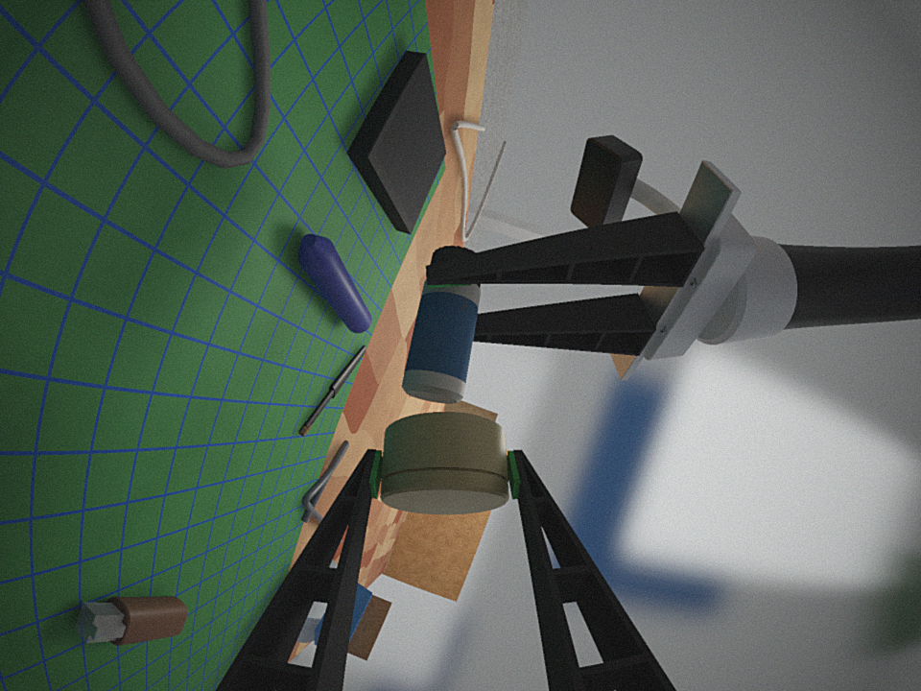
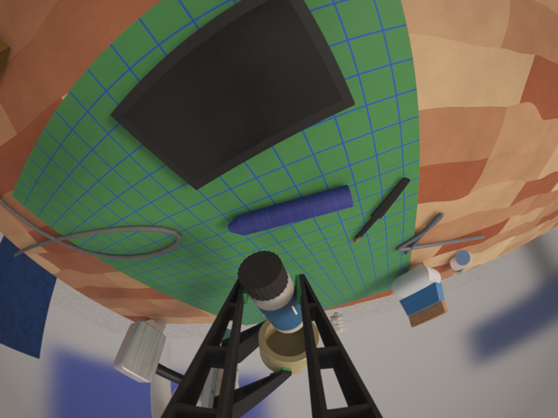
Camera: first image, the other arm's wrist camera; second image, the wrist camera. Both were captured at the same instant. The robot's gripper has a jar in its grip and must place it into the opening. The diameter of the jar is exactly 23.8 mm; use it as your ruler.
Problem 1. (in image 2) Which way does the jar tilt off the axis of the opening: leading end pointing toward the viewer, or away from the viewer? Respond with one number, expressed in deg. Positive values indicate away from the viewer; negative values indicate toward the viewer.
+12

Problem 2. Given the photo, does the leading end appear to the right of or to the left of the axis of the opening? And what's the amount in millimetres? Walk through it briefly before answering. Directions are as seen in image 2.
Leading end at (289, 318), opening at (288, 335)
Gap along the axis ≈ 15.8 mm
Pushed straight in, it lands at (288, 329)
Its miss has a component of 0.6 px to the left
Scale that way ≈ 1.41 px/mm
Offset = 0.6 / 1.41 = 0.4 mm
Final answer: 0.4 mm left

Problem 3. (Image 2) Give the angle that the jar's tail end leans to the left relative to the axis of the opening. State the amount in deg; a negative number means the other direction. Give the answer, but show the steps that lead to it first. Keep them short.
Leading end at (289, 318)
50 mm back along its center line: (265, 280)
If it were straight, that would be at (293, 264)
The difference has a component of 25.9 px to the left
At about 1.94 px/mm, that's 25.9 / 1.94 = 13.4 mm
Its tail end leans asin(13.4 / 50) = 16° that way, so its leading end points to the right
Final answer: +16

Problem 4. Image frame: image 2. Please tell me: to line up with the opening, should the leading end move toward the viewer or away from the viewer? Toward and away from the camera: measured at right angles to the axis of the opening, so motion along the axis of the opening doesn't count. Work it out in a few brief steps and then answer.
Image 2: leading end at (289, 318), opening at (288, 335)
Image 1: leading end at (431, 397), opening at (444, 436)
Let g be the gap along the axis, d the offset away from image 2's camera, and s the offset to the right in image 2
s ≈ -0.4 mm
In image 2 it looks 12.4 mm out along the axis: 0.5 g + 0.86 d = 12.4
In image 1 it looks 14.7 mm out along the axis: 0.93 g - 0.04 d - 0.37 s = 14.7
Solving: g = 15.9 mm, d = 5.2 mm
Final answer: Toward
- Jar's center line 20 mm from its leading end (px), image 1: (440, 347)
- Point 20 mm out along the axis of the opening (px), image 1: (445, 387)
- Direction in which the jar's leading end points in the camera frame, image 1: [-0.17, 0.93, -0.31]
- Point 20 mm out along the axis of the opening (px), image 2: (290, 320)
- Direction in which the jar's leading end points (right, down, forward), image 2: [0.28, 0.74, 0.61]
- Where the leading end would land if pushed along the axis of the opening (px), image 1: (430, 436)

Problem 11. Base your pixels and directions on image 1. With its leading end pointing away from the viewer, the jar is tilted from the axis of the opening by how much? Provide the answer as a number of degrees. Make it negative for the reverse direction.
+17

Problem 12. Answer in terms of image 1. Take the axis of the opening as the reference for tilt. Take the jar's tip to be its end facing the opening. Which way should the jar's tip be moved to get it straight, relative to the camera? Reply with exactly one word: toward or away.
toward

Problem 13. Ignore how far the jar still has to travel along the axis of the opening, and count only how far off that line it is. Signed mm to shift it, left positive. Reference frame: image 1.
-5.2 mm
